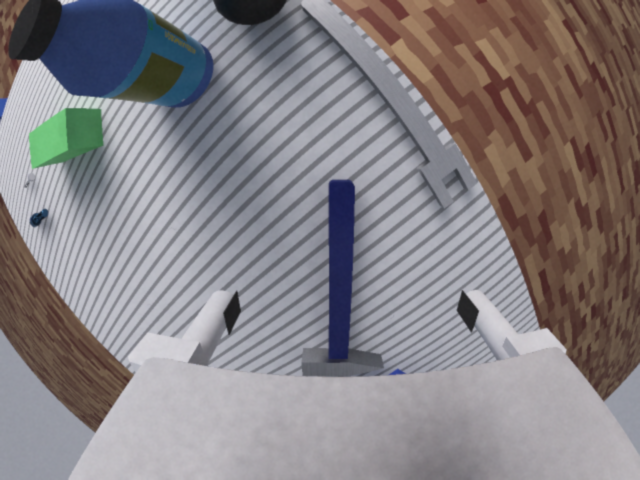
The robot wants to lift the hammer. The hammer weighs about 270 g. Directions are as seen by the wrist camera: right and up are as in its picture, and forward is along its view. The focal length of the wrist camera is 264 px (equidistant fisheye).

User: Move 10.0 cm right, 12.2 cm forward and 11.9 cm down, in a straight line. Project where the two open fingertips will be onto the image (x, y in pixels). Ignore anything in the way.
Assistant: (379, 382) and (470, 372)

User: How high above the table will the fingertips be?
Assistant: 2.7 cm

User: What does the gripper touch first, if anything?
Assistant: Nothing
